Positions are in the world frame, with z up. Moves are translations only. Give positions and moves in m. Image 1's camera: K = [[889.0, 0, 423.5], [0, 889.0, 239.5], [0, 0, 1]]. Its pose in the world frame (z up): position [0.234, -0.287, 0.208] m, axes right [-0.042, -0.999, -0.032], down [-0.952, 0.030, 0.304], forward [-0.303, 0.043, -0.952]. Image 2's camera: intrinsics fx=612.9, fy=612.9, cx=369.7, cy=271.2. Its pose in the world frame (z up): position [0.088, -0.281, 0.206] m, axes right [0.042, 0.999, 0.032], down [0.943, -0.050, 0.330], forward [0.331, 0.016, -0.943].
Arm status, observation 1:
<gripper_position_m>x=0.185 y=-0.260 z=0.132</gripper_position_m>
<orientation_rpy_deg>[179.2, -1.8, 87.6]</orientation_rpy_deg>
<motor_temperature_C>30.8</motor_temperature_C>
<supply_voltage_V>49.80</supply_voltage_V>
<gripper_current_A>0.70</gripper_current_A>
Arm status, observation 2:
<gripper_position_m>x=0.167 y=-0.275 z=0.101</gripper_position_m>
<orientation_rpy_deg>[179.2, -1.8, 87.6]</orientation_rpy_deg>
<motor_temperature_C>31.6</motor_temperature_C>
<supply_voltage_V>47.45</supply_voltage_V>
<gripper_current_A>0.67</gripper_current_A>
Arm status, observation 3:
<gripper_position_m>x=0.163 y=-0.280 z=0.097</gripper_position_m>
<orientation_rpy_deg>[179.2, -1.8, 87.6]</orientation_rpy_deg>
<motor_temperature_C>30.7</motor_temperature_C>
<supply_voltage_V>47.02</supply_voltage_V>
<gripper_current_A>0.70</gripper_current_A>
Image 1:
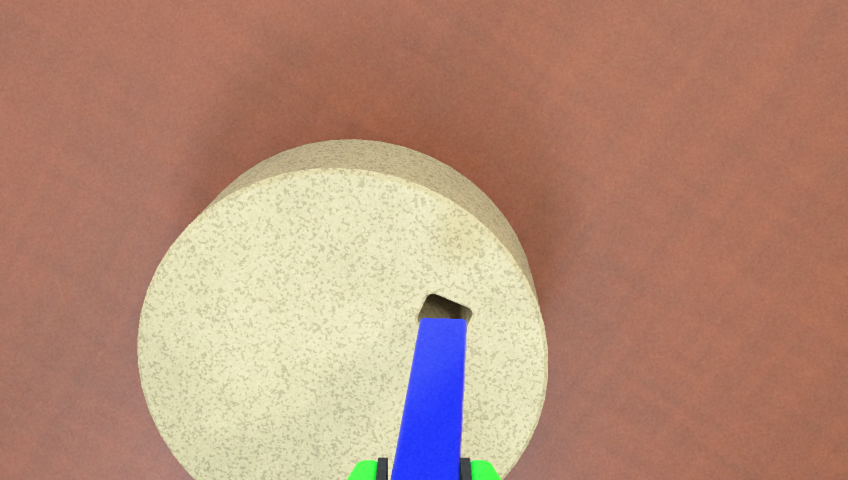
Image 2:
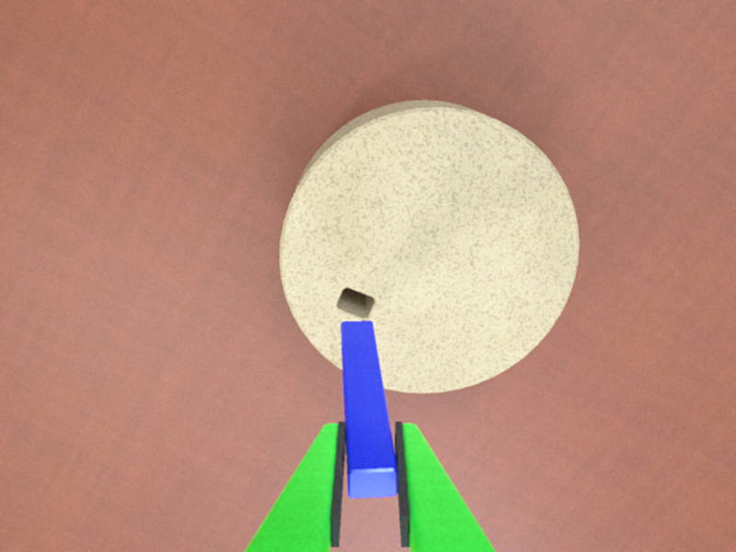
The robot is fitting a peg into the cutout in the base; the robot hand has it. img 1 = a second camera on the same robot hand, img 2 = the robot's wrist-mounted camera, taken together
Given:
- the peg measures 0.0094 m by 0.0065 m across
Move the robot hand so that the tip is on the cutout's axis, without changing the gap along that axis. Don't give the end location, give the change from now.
x=-0.003 y=0.000 z=0.000

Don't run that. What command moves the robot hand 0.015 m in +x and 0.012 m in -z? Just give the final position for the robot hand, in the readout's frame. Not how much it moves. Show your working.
Now at x=0.163 y=-0.280 z=0.097
Move by x=0.015 y=0.000 z=-0.012
x: 0.163 + 0.015 = 0.178
y: -0.280 + 0.000 = -0.280
z: 0.097 - 0.012 = 0.085
Final answer: x=0.178 y=-0.280 z=0.085

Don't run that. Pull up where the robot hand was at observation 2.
x=0.167 y=-0.275 z=0.101
